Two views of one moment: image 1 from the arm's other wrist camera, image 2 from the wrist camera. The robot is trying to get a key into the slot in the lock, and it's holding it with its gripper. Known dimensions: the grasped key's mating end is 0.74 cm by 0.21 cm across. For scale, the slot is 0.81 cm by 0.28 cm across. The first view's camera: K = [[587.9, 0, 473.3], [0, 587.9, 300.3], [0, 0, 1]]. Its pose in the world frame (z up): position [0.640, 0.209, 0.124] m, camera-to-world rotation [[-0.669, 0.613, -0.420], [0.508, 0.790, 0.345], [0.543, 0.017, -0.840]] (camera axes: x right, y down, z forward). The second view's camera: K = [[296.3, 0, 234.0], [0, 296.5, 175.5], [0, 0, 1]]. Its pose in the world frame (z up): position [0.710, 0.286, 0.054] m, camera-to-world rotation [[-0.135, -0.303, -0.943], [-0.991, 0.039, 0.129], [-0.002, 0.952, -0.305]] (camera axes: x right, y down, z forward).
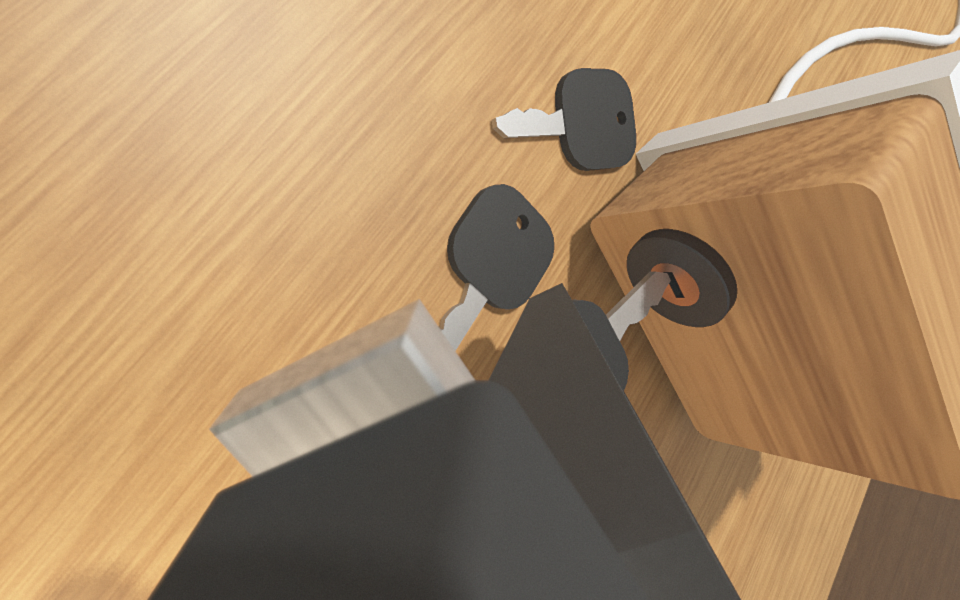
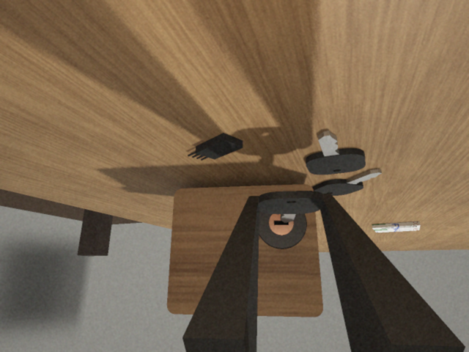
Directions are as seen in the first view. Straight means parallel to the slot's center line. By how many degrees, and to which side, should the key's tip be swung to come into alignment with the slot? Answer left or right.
3 degrees, left

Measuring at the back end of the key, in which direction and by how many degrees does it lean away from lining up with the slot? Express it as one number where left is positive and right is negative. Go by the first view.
+3°
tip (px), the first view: (665, 276)
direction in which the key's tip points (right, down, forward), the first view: [0.70, -0.59, 0.39]
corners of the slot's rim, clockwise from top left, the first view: (663, 271), (672, 271), (685, 297), (675, 297)
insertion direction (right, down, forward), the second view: [0.13, 0.30, 0.94]
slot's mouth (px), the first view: (674, 284)
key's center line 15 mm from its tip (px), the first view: (629, 313)
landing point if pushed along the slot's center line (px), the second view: (285, 220)
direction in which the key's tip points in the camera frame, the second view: [0.11, 0.35, 0.93]
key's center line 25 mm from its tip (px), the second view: (288, 209)
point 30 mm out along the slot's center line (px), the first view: (605, 363)

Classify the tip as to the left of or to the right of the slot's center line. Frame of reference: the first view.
left

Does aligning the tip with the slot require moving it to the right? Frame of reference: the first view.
yes
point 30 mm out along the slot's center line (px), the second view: (282, 212)
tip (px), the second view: (285, 220)
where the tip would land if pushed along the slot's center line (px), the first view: (666, 276)
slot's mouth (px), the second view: (281, 222)

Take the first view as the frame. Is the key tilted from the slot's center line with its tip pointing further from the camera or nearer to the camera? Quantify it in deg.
1 degree nearer

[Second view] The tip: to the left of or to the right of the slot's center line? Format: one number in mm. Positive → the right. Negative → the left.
2.7

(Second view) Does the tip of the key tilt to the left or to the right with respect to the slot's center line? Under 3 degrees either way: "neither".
neither

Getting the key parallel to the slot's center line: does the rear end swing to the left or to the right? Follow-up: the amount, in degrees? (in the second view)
1 degree left
